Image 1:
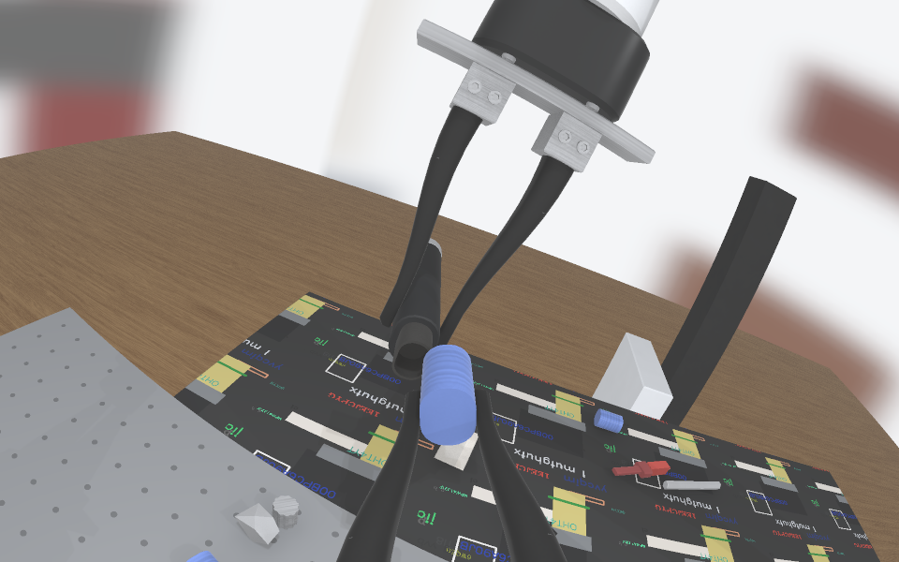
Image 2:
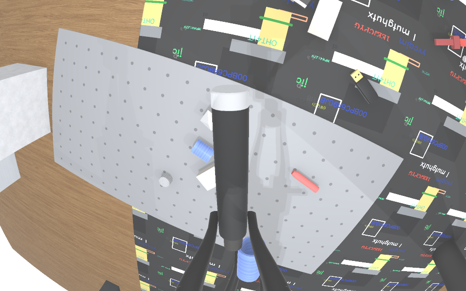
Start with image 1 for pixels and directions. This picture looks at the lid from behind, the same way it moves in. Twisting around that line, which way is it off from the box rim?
Counterclockwise.

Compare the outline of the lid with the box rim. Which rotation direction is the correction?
Clockwise

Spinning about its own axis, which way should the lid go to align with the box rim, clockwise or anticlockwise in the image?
It should go clockwise.

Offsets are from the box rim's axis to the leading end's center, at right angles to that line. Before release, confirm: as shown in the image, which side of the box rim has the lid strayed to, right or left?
Right

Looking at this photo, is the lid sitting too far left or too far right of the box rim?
It's sitting too far right.

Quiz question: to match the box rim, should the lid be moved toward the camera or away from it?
Toward it

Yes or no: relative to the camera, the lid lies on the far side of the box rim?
Yes

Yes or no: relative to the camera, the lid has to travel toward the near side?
Yes

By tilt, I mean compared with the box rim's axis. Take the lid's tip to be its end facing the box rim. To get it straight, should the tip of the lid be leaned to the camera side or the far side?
Lean it 5° to the camera side.

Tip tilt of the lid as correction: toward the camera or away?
As correction, the tip should be tilted 5° toward the camera.

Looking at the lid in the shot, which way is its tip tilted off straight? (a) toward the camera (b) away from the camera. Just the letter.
b
